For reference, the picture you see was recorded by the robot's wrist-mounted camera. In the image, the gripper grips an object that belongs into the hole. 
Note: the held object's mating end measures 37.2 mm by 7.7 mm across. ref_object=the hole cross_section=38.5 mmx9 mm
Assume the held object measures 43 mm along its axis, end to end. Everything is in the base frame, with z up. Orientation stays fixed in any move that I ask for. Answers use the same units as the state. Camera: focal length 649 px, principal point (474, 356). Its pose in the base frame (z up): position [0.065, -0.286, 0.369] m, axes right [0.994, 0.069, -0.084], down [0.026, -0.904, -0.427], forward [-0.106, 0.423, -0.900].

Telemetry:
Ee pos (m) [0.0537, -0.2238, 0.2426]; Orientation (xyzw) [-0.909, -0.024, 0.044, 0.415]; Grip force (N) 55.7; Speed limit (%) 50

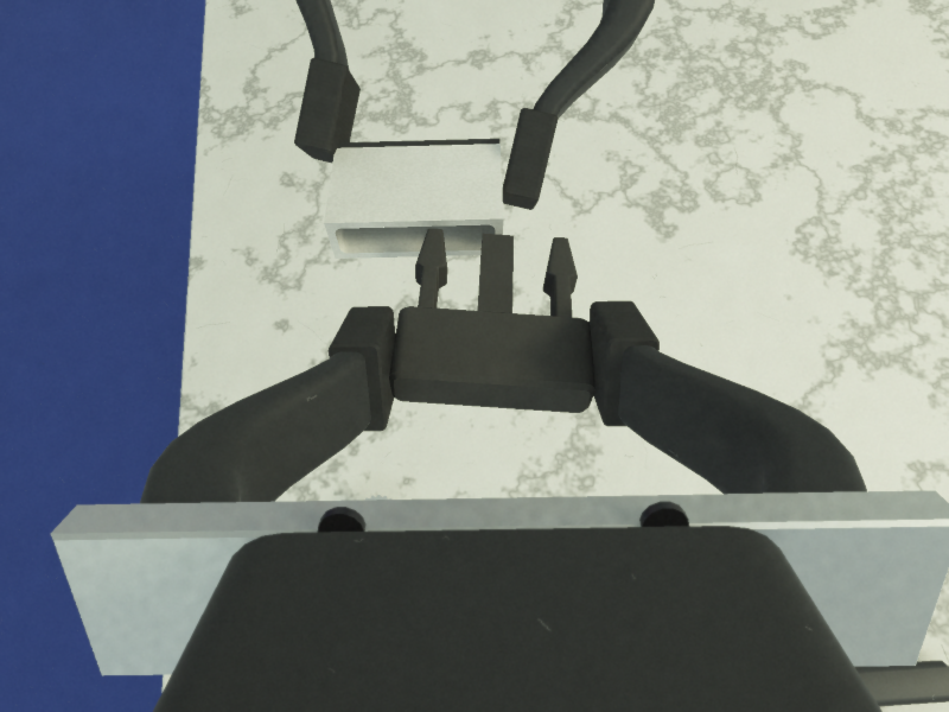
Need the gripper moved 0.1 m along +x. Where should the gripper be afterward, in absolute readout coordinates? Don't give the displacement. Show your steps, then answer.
Now at [0.0537, -0.2238, 0.2426]
Move by [0.1000, 0.0000, 0.0000]
x: 0.0537 + 0.1000 = 0.1537
y: -0.2238 + 0.0000 = -0.2238
z: 0.2426 + 0.0000 = 0.2426
Answer: [0.1537, -0.2238, 0.2426]
